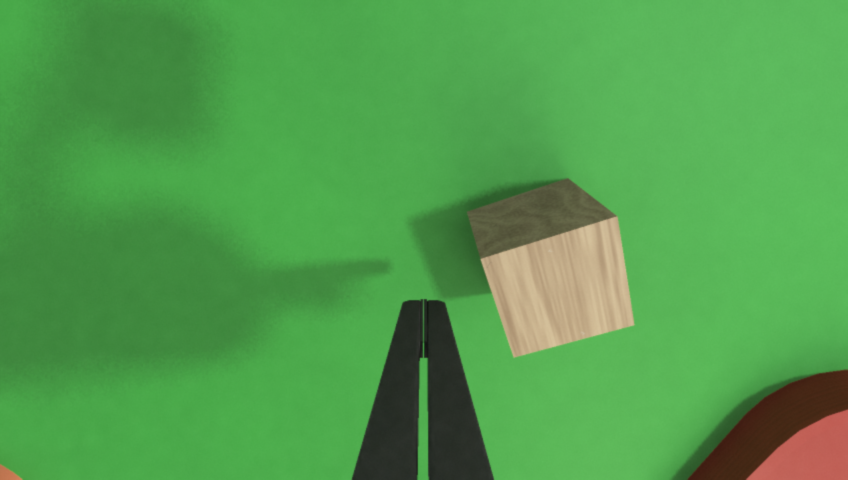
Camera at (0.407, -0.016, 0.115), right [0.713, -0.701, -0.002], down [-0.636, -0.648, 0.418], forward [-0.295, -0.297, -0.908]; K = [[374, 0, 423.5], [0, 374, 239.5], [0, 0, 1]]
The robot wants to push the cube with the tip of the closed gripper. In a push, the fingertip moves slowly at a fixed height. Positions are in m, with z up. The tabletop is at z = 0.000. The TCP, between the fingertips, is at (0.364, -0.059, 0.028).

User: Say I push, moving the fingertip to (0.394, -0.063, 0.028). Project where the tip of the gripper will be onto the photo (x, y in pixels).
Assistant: (518, 246)

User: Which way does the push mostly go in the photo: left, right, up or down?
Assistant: right

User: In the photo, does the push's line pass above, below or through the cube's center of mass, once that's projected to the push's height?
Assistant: Above it

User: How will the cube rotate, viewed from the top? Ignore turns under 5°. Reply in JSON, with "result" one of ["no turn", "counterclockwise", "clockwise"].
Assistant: {"result": "clockwise"}

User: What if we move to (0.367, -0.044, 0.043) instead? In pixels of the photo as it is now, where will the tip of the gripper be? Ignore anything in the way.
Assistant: (386, 297)

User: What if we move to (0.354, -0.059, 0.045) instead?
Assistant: (394, 370)

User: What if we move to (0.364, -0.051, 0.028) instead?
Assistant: (402, 289)

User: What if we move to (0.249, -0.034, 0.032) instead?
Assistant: (130, 466)

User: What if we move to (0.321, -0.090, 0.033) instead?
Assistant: (397, 448)
